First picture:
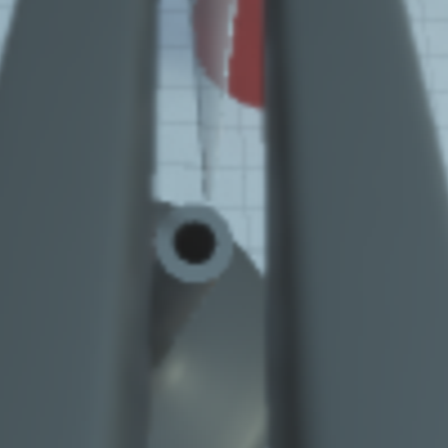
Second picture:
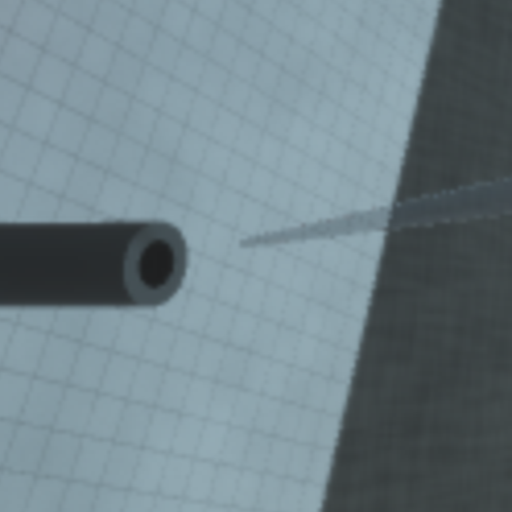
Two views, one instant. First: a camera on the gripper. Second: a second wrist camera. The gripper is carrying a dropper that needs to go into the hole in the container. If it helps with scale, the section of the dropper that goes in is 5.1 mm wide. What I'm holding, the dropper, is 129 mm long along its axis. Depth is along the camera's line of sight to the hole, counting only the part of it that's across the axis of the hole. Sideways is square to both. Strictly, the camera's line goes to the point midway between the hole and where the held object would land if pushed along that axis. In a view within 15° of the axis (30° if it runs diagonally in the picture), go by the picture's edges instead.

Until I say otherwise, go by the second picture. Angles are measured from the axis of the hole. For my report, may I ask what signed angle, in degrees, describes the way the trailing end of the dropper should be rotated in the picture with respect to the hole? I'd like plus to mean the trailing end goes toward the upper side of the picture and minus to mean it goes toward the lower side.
-7°
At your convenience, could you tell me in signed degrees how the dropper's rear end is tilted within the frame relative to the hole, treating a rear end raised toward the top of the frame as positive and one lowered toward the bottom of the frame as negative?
+7°
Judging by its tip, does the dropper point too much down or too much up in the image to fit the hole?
down
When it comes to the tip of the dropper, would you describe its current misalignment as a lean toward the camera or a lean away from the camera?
Away
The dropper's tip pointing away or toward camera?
away
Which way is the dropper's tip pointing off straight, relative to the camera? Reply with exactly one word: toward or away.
away
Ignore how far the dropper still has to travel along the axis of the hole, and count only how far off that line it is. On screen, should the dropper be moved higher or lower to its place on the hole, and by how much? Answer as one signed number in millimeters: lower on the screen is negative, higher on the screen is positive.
-2.2 mm
